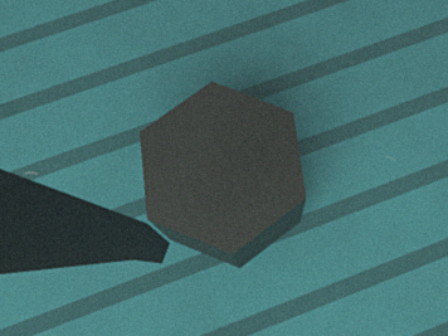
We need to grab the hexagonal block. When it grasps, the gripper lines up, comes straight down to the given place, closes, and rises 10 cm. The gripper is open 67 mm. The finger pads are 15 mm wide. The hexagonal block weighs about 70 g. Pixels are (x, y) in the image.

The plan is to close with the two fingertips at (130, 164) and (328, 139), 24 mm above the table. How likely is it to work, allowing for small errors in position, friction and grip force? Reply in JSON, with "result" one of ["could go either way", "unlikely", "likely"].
{"result": "likely"}
